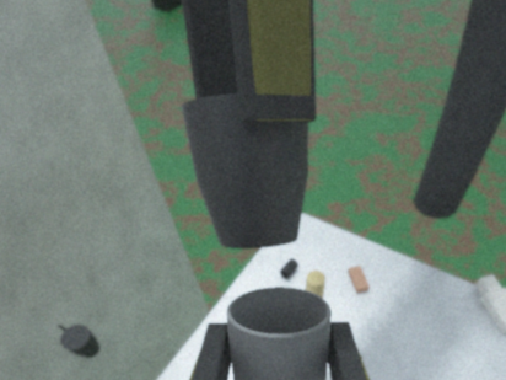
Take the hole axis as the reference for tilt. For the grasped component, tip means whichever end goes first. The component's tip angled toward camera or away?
toward
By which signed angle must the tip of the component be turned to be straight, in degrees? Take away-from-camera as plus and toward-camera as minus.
+8°
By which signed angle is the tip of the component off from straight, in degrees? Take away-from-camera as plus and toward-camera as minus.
-8°
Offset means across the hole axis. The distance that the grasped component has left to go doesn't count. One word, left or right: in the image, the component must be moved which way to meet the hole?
right
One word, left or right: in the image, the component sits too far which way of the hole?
left
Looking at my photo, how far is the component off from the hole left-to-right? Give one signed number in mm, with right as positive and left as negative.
-6 mm
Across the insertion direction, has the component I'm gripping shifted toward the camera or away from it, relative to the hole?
It has shifted away from the camera.
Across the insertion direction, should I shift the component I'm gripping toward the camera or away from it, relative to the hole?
I should shift it toward the camera.
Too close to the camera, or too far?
Too far.
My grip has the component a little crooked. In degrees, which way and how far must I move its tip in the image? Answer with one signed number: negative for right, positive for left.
3°
